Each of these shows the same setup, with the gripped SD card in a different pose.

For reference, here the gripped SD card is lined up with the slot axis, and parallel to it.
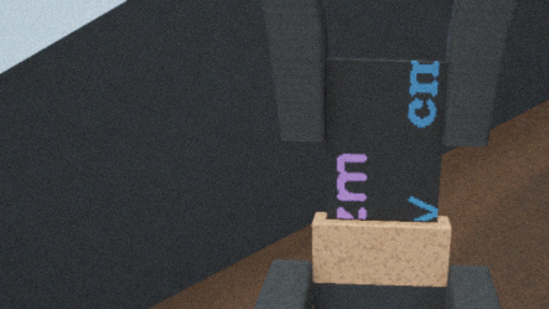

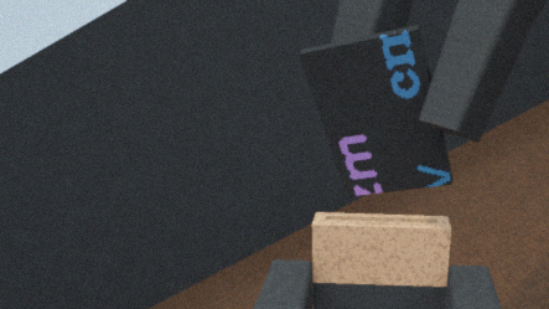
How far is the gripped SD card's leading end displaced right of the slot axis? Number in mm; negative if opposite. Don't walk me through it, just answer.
3
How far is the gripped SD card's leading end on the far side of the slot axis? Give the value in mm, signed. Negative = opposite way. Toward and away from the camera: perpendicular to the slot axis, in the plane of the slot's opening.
3

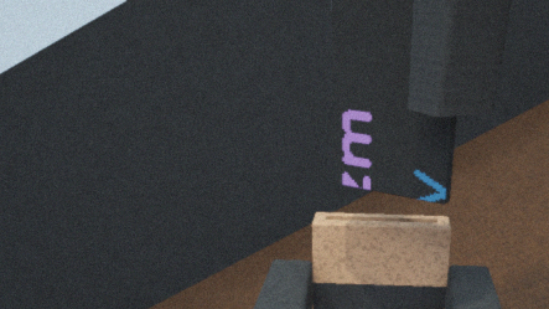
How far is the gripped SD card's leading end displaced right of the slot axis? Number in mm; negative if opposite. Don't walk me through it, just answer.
1
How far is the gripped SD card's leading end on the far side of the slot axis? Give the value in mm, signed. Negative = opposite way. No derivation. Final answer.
-18

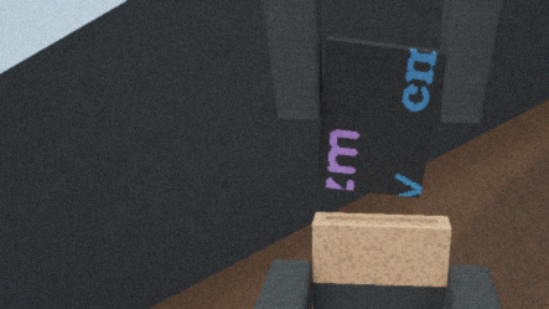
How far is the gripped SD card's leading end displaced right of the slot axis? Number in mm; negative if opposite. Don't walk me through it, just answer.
-3
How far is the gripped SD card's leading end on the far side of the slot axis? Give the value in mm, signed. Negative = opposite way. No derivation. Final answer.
11

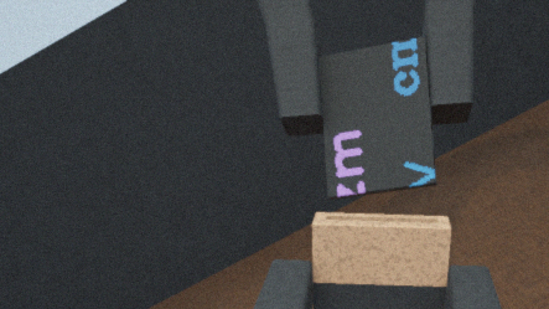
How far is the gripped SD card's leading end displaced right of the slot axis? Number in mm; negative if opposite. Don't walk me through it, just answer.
0
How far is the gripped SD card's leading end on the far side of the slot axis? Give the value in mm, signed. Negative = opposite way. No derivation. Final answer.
2

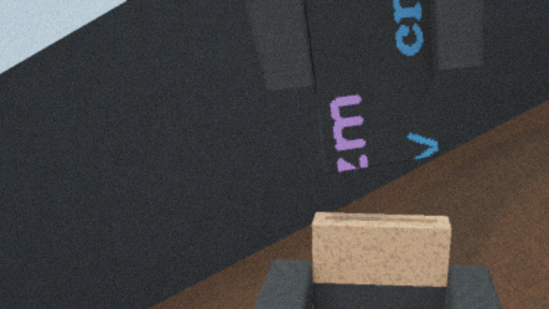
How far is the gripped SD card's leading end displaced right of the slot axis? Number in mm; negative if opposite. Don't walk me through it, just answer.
0
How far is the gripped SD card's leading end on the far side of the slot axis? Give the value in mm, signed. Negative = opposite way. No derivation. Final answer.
-3

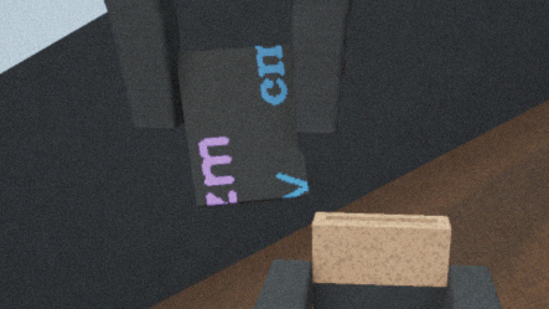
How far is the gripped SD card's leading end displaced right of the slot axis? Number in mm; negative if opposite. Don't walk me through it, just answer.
-28
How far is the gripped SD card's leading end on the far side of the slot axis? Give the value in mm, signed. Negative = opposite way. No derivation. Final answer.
3

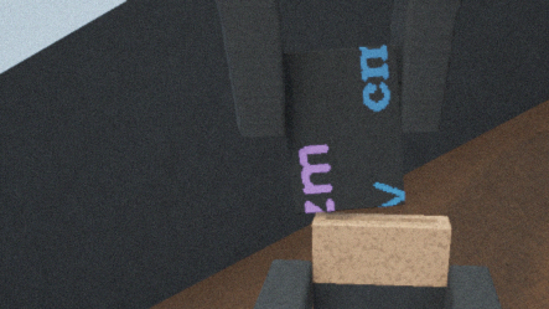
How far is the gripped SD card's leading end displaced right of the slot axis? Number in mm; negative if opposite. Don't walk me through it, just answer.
-7
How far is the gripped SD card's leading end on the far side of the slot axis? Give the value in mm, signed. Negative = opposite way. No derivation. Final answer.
1
